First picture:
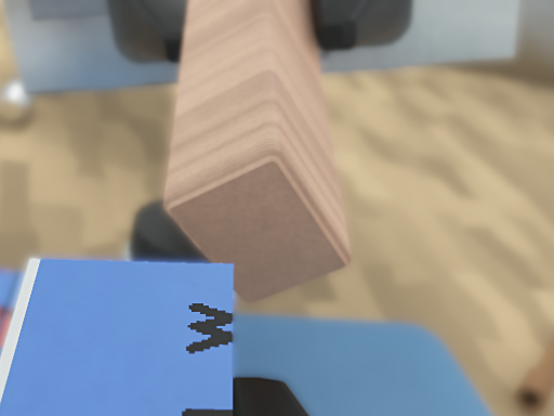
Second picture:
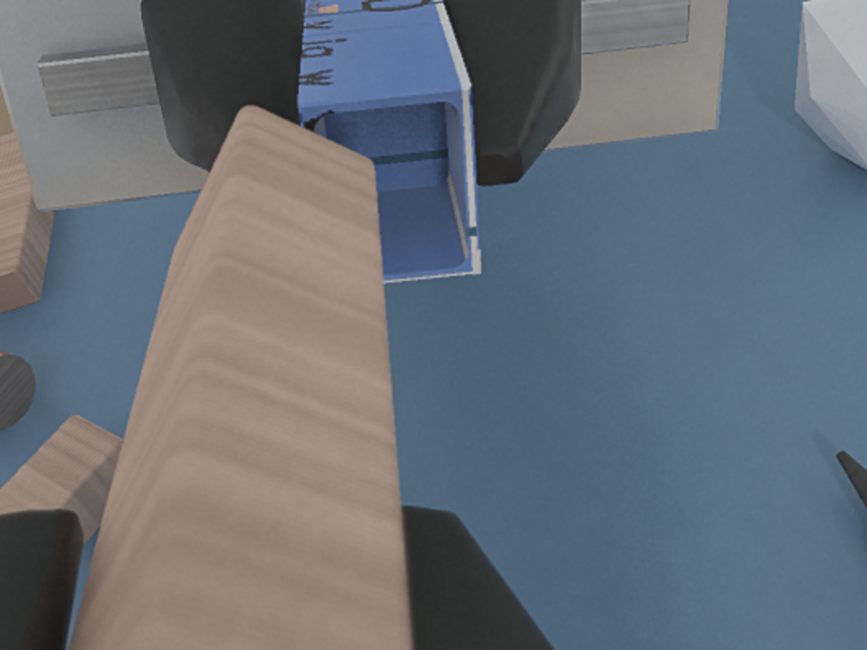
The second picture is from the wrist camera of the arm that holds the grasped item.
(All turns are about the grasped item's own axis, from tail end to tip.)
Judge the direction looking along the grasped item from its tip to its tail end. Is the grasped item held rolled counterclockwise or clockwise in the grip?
counterclockwise
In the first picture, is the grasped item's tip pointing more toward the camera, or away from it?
toward
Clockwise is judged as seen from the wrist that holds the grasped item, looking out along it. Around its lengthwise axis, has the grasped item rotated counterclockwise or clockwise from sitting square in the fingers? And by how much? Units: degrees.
clockwise, 26 deg
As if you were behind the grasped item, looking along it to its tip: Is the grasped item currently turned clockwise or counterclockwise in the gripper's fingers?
clockwise
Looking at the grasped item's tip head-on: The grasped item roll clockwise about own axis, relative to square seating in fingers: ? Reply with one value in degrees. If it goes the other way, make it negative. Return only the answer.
-26
